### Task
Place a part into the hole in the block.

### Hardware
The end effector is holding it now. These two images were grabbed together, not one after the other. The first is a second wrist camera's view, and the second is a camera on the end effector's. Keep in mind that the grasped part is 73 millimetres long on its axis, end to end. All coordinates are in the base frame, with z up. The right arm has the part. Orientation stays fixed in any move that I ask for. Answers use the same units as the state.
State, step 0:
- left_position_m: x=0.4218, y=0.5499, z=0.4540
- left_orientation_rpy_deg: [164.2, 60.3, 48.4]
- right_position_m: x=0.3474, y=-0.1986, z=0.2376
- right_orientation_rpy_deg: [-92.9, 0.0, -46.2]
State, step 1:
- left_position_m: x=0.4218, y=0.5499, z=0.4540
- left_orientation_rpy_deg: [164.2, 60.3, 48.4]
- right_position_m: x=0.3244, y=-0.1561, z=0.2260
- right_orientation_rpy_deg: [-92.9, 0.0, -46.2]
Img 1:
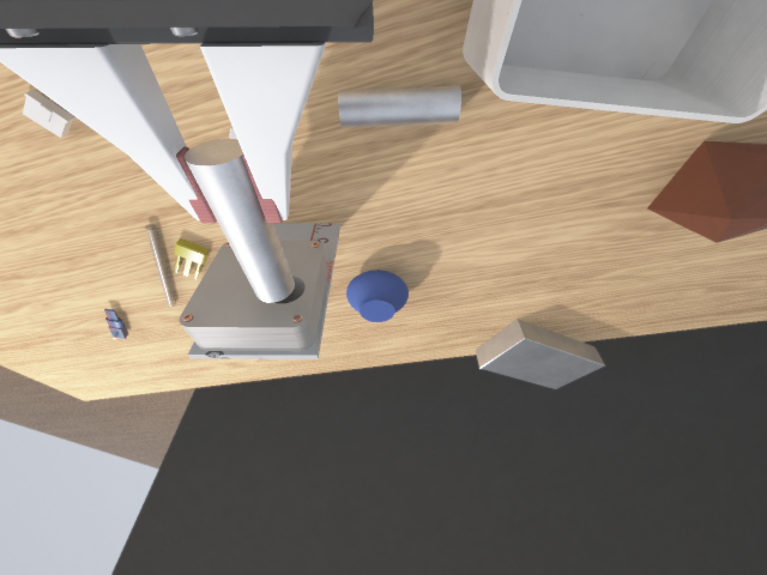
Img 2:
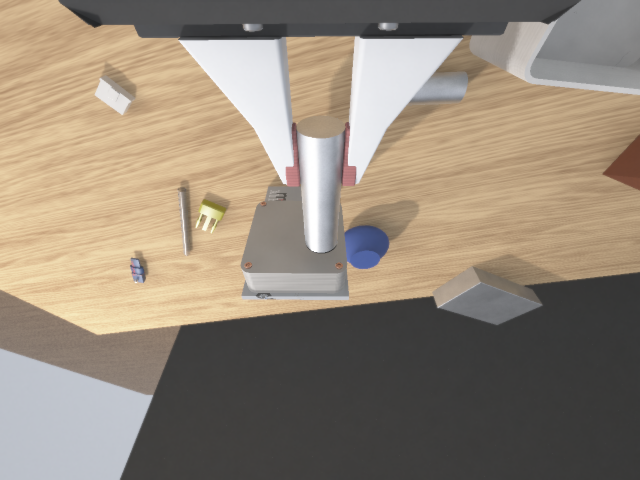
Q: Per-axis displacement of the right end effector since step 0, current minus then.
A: x=-0.0230, y=0.0425, z=-0.0116
